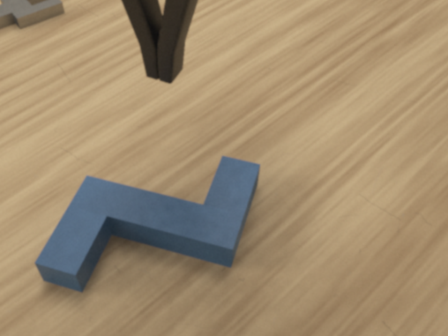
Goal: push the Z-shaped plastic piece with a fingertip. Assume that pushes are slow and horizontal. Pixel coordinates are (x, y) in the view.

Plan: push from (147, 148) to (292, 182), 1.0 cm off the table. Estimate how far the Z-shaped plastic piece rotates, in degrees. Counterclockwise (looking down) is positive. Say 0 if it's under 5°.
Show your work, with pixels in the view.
In the view, it goes mostly right.
The center of mass is at (156, 220).
The push's line passes above the center of mass.
Pushing right, above the center of mass, turns it clockwise.
Answer: -26
